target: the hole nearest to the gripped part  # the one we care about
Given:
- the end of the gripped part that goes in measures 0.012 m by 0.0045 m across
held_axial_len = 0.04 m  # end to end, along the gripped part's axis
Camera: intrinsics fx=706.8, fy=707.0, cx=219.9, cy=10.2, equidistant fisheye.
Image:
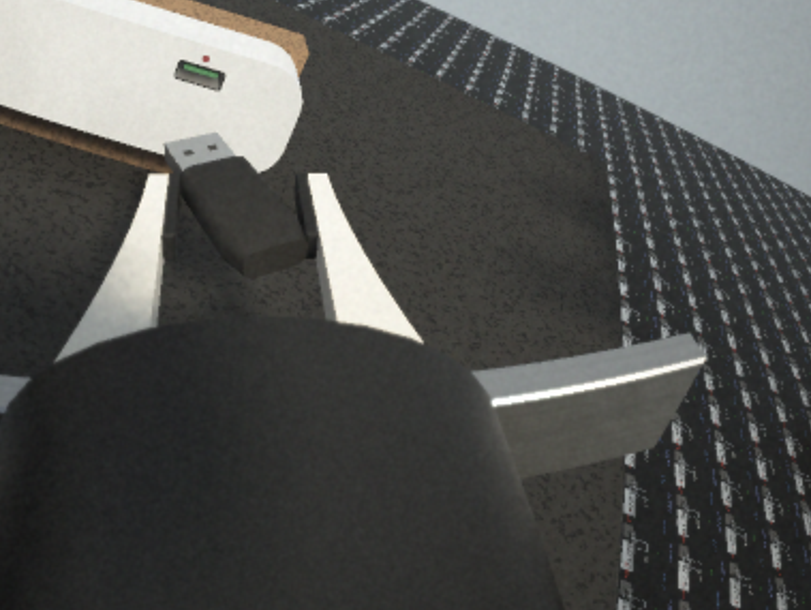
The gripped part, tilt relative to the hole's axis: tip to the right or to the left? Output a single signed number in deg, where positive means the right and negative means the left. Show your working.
Tip at x=190, y=145
30 mm back along its center line: x=251, y=226
If it were straight, that would be at x=184, y=231
The difference has a component of 67.2 px to the right
At about 5.66 px/mm, that's 67.2 / 5.66 = 11.9 mm
Its tail end leans asin(11.9 / 30) = 23° that way, so its tip points to the left
Final answer: -23
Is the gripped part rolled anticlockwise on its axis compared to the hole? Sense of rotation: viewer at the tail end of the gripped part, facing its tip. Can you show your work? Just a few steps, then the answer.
Across its tip, its midline runs from x=164, y=151 to x=216, y=140
Matched to the hole, that would run from x=165, y=143 to x=215, y=147
So it's rolled about 18° anticlockwise
Final answer: yes
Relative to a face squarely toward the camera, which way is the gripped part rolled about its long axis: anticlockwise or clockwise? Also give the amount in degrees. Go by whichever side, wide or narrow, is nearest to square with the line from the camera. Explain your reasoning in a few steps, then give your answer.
Across its tip, its midline runs from x=164, y=151 to x=216, y=140
Square to the camera, that would run from x=167, y=162 to x=213, y=129
So it's rolled about 29° clockwise
Final answer: clockwise, 29°
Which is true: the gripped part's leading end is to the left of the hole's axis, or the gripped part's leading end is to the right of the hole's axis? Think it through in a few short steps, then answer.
Tip at x=190, y=145, hole at x=199, y=75
Gap along the axis ≈ 44.1 mm
Pushed straight in, it lands at x=197, y=62
Its miss has a component of 3.8 px to the left
Scale that way ≈ 3.71 px/mm
Offset = 3.8 / 3.71 = 1.0 mm
Final answer: left
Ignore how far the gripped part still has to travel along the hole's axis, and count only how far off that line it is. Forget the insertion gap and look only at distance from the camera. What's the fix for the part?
Move it away from the camera.
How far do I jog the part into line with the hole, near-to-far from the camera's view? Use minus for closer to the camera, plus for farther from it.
+3.9 mm
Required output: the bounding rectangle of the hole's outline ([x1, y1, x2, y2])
[175, 60, 224, 90]
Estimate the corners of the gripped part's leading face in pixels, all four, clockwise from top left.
x=163, y=142, x=216, y=131, x=216, y=148, x=164, y=160
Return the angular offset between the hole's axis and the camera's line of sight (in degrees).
25°
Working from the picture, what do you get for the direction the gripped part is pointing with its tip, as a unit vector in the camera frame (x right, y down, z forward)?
[-0.39, -0.33, 0.86]
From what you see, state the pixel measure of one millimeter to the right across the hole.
3.7
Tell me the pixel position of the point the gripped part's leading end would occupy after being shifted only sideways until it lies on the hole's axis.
x=194, y=161
